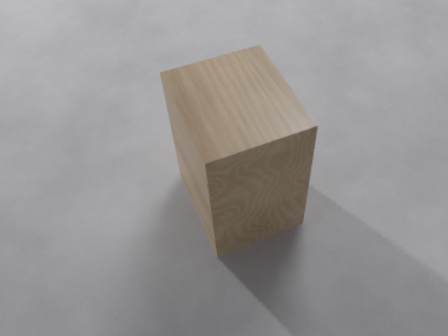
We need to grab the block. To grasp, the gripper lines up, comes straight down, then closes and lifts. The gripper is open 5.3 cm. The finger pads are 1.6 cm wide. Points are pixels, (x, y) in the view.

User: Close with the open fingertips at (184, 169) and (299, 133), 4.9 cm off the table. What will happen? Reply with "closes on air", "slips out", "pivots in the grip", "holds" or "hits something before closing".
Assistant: holds
